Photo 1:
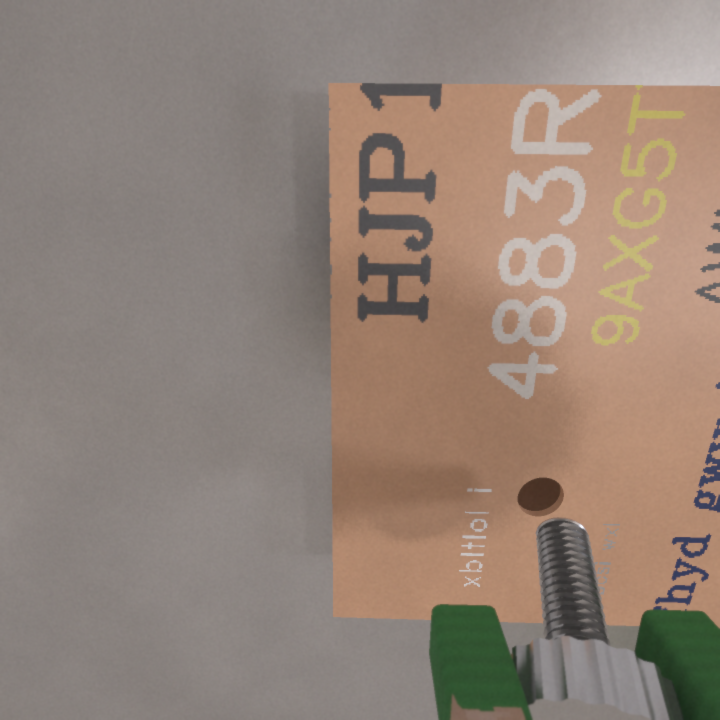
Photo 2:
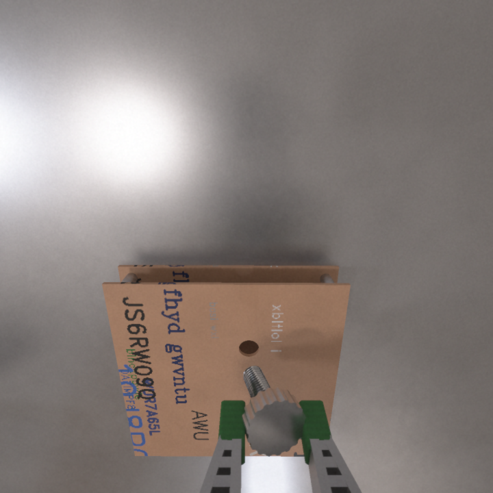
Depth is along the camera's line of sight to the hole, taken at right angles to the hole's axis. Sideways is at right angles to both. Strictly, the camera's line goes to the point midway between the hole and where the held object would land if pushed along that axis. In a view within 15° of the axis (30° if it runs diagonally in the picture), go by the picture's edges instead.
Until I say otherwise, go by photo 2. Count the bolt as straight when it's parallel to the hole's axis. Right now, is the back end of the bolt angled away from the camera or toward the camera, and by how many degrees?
Toward the camera, 11.3 degrees
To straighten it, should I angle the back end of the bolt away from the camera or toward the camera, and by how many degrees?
Away from the camera, 11.3 degrees
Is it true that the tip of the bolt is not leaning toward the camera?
Yes
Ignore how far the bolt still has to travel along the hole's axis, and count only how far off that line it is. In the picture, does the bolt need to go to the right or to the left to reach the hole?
It needs to go to the left.
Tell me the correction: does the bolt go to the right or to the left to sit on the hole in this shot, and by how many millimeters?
To the left, 1.3 millimeters
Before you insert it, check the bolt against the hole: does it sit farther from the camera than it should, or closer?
Farther
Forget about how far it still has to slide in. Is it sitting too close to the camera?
No
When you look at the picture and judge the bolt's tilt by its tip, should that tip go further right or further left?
The tip should go further right.
